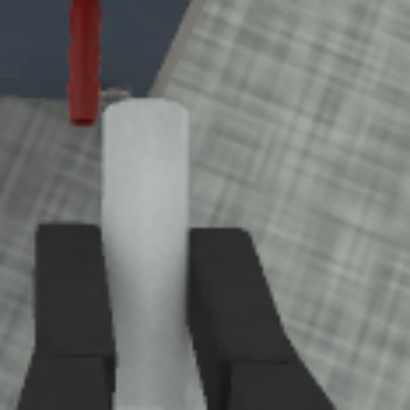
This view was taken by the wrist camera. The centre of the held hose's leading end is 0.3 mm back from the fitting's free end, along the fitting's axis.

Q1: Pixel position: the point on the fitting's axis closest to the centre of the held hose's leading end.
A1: (83,124)
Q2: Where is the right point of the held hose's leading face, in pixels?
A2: (187,111)
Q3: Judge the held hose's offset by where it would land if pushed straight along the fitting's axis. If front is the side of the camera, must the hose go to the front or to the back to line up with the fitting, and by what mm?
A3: To the back, 4.2 mm.
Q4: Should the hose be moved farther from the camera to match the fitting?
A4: Yes
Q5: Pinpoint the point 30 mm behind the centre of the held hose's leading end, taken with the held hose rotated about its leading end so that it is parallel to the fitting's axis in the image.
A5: (143,373)
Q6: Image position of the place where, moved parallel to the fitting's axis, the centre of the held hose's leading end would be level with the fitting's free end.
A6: (145,108)
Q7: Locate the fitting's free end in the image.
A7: (83,121)
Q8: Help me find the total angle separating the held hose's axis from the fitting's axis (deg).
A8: 2.2 degrees
